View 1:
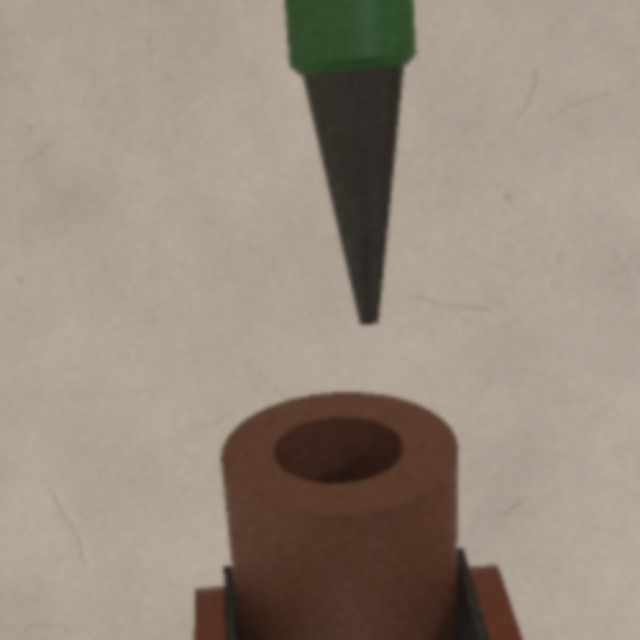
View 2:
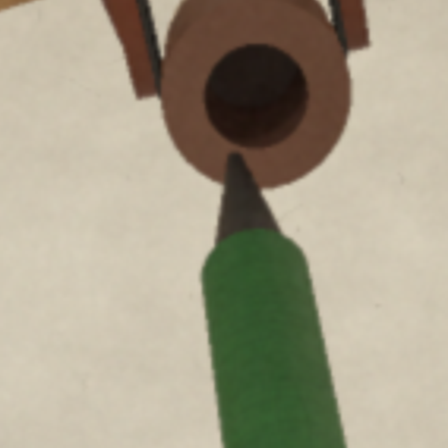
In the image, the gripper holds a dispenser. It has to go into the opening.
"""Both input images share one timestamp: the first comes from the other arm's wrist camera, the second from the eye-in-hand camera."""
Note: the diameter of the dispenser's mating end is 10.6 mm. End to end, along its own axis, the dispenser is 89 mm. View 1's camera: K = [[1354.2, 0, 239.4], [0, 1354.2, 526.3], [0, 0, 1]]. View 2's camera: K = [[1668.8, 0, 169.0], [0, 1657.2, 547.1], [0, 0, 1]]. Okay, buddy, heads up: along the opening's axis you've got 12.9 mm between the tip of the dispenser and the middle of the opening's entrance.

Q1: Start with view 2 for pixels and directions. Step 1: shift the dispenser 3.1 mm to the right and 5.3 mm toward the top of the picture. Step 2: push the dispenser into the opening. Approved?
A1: Not yet. Tilt the dispenser's back end 4° to the left and 17° toward the top of the picture, pivoting on its tip. Then make that move, and guide it straight in.
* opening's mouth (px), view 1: (338,448)
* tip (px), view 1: (369,323)
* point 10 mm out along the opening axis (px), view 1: (334,368)
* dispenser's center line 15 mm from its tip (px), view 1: (360,181)
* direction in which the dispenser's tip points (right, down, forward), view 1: [0.09, 0.95, 0.29]
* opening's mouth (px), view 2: (256,97)
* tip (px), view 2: (234,158)
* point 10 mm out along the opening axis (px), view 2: (258,113)
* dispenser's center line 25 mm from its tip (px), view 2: (253,265)
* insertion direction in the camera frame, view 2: [0.01, -0.46, 0.89]
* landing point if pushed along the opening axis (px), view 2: (232,135)
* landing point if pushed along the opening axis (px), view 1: (372,425)

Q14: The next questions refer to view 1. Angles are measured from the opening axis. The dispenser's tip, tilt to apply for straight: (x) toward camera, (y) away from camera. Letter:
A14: y

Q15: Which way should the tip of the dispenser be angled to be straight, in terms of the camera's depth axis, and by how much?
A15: Away from the camera, 17°
